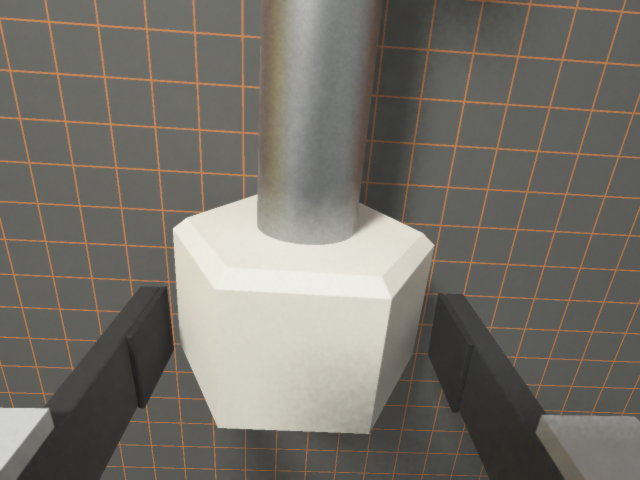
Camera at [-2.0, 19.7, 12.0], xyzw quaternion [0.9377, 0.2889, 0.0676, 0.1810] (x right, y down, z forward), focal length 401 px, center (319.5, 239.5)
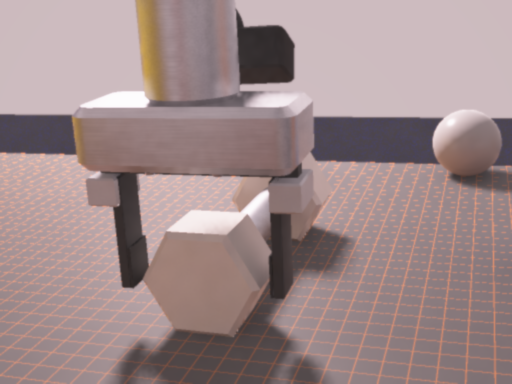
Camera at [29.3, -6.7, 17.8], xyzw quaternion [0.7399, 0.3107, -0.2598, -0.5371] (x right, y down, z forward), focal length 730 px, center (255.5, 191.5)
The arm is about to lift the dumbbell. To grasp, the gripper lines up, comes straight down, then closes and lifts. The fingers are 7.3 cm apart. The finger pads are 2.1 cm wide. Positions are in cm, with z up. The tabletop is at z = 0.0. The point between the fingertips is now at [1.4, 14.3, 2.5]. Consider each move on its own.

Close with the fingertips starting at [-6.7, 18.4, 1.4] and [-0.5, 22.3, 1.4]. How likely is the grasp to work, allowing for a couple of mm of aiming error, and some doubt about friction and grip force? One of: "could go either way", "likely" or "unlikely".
likely

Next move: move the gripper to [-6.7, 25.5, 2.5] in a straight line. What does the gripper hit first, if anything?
The dumbbell

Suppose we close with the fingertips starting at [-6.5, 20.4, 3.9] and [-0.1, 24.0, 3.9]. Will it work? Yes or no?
No

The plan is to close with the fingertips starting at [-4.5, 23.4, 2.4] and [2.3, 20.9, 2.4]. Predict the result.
A finger hits the dumbbell on the way in.

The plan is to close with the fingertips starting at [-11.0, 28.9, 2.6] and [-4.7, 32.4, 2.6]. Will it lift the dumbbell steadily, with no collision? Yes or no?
No

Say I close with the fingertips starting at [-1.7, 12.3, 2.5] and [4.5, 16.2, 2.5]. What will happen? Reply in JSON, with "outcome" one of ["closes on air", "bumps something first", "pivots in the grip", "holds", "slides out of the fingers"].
{"outcome": "pivots in the grip"}

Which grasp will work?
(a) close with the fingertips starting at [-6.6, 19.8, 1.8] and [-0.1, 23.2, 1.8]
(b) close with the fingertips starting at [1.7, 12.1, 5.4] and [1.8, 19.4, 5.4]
(a)

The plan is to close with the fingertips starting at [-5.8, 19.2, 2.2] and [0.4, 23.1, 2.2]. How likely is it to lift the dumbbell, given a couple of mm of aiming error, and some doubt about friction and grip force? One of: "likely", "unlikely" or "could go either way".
likely
